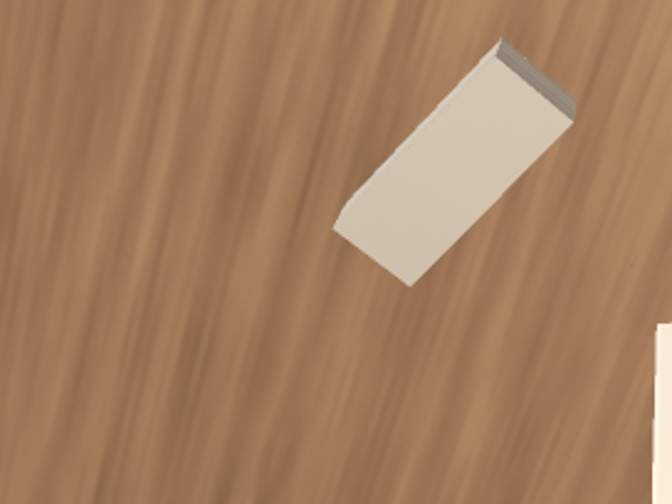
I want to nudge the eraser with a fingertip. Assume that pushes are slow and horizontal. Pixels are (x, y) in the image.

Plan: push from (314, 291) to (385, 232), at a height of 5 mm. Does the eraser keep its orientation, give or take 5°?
Yes.
